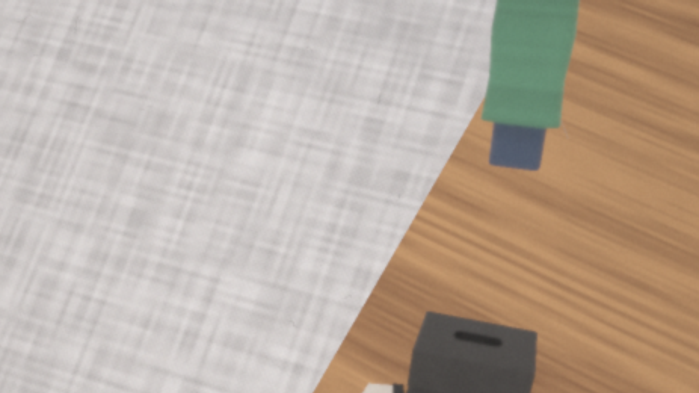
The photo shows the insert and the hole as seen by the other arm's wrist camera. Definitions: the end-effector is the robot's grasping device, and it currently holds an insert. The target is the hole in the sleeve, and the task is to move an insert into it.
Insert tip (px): (514, 166)
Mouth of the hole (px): (478, 338)
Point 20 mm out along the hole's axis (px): (507, 192)
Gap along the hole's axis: 24.0 mm
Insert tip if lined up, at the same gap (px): (514, 159)
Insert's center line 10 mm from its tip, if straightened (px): (533, 71)
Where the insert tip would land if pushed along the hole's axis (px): (476, 350)
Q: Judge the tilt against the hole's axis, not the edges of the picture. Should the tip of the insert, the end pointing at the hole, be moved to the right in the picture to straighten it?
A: No
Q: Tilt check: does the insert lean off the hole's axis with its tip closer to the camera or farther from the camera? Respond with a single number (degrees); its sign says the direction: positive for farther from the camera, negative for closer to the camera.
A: 0
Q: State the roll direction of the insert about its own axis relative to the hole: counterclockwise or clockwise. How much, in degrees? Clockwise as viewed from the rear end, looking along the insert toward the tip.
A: Clockwise, 6 degrees
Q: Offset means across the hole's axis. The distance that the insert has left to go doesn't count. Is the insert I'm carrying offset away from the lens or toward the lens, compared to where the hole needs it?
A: It's offset toward the lens.
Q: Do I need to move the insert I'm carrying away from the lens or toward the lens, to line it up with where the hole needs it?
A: I need to move it away from the lens.
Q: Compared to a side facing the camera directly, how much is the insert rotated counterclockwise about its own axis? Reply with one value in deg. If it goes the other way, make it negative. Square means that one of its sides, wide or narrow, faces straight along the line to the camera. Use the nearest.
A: -6
